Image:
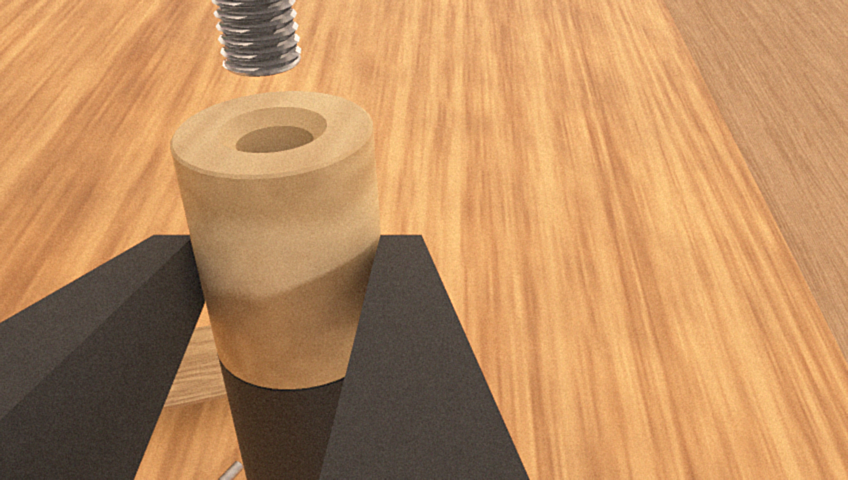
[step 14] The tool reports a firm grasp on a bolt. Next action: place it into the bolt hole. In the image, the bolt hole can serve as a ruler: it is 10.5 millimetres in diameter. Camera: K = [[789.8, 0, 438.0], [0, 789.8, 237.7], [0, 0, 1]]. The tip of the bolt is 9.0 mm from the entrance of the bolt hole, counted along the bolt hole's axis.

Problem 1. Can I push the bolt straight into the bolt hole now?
Yes. It's lined up and straight, so push it straight in.
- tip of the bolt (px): (263, 63)
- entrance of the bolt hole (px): (272, 128)
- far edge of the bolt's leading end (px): (261, 51)
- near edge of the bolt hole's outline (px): (275, 145)
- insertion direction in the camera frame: [0.02, 0.84, 0.54]
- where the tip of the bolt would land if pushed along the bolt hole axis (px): (272, 128)
